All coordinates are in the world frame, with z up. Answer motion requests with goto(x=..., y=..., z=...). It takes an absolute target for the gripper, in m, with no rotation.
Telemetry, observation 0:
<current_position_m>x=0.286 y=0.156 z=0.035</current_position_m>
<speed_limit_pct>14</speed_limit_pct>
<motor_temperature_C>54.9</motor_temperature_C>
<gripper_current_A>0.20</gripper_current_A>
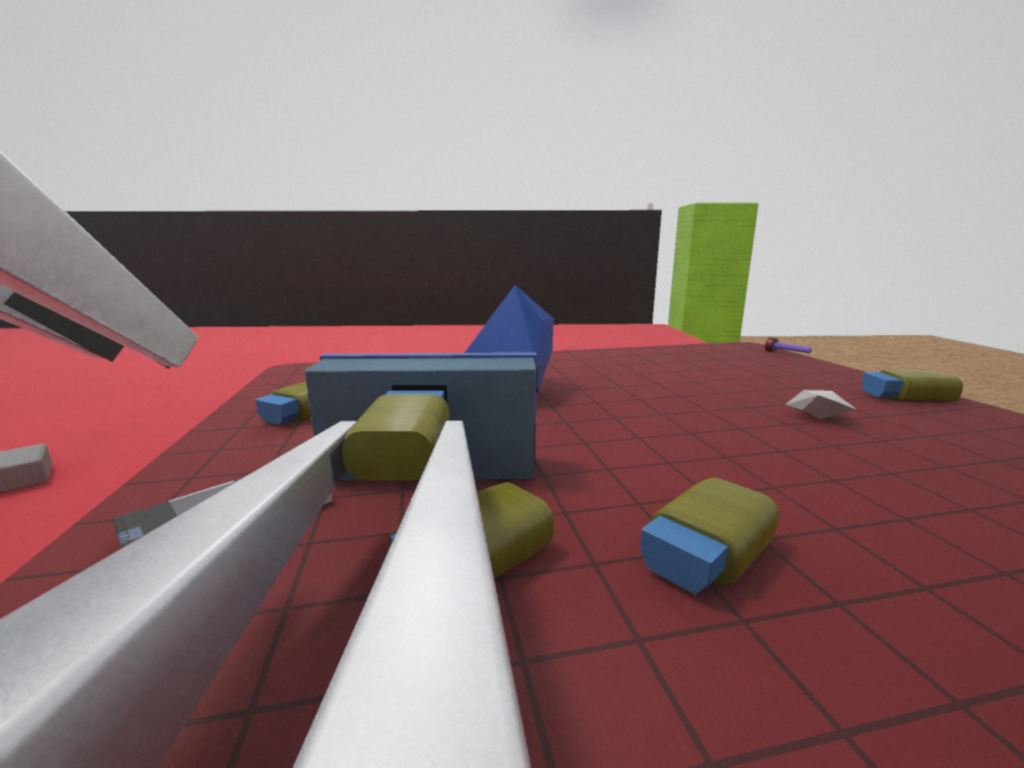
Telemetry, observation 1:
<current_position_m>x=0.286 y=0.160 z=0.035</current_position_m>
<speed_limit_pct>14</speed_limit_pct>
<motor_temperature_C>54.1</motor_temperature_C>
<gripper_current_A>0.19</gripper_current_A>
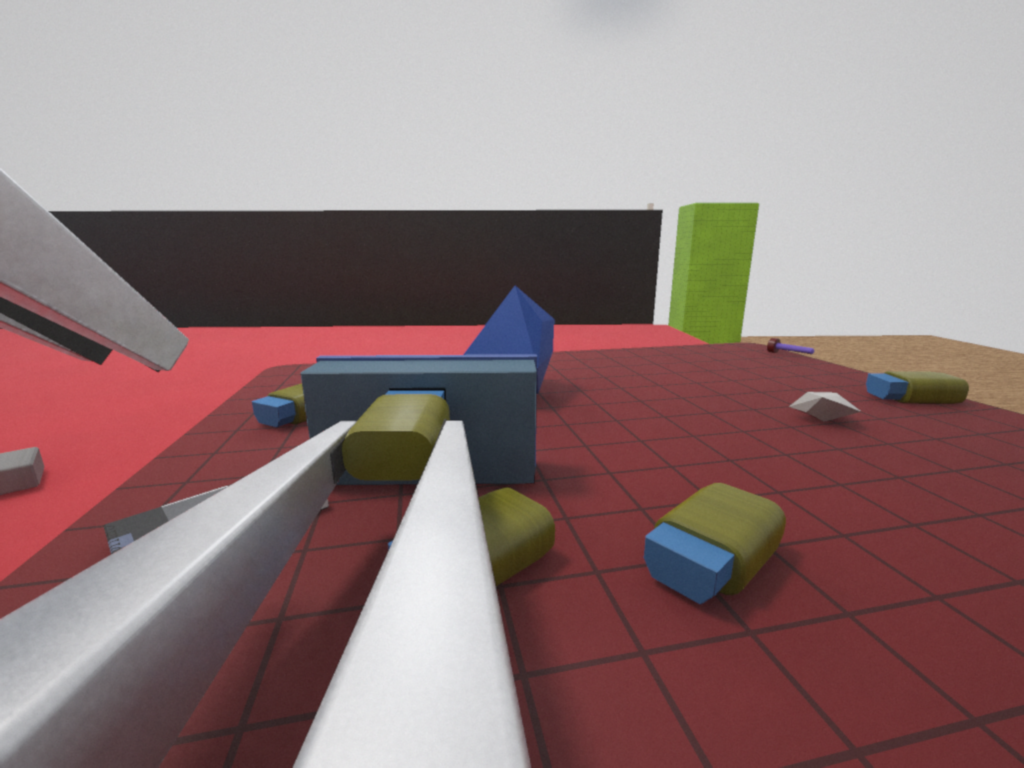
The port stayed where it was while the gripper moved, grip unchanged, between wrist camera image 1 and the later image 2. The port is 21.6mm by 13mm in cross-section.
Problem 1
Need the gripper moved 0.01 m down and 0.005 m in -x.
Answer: goto(x=0.281, y=0.160, z=0.025)
